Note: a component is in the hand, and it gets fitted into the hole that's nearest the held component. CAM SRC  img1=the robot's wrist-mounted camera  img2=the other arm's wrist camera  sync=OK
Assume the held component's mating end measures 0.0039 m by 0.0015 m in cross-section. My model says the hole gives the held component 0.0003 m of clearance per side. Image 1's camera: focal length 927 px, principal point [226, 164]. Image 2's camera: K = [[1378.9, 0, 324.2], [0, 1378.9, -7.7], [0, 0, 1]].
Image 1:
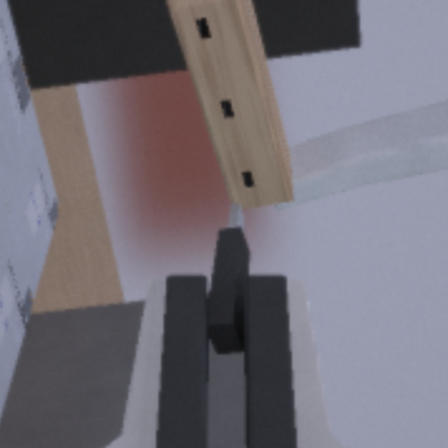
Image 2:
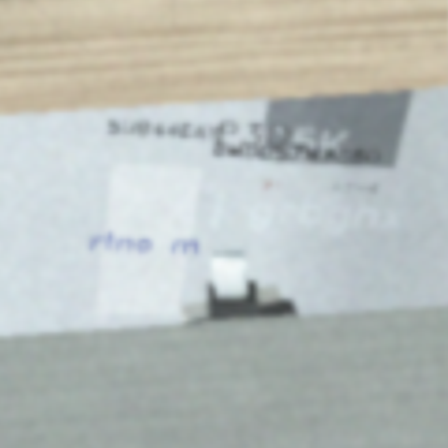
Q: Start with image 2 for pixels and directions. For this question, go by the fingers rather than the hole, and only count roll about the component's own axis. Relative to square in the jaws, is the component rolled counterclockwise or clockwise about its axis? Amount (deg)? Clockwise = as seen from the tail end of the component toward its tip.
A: Hard to tell from this view: somewhere between 1° clockwise and 29° counterclockwise. A closer look or another angle would help.

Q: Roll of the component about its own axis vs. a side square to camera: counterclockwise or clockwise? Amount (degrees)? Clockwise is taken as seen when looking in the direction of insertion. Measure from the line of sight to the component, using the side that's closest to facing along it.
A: Can't tell exactly from this view: somewhere between 17° clockwise and 29° counterclockwise. I'd look again from closer, or from another side.
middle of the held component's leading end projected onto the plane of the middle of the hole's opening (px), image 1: [236, 111]
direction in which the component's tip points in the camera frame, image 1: [0.08, -0.67, 0.74]
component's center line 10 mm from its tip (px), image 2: [233, 307]
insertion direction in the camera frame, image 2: [-0.04, -0.85, -0.53]
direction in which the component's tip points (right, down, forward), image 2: [-0.03, -0.80, -0.60]
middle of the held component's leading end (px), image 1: [237, 211]
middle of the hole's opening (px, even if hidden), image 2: [202, 67]
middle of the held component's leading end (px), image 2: [228, 255]
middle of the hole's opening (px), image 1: [227, 108]

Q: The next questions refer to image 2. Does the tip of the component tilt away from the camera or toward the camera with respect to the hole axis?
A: toward
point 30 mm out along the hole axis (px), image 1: [227, 216]
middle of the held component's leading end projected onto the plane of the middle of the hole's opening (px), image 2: [210, 74]

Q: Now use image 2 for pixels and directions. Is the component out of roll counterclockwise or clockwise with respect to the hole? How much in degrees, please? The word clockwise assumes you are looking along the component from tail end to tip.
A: Hard to tell from this view: somewhere between 21° clockwise and 9° counterclockwise. I'd look again from closer, or from another side.

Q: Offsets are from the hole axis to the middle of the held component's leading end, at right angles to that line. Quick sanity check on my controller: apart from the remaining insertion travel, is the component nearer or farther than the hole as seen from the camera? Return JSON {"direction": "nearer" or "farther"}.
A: {"direction": "nearer"}

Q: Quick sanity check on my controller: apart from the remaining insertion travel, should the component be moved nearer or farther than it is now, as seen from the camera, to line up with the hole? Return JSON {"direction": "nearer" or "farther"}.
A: {"direction": "farther"}
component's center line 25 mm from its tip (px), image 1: [225, 326]
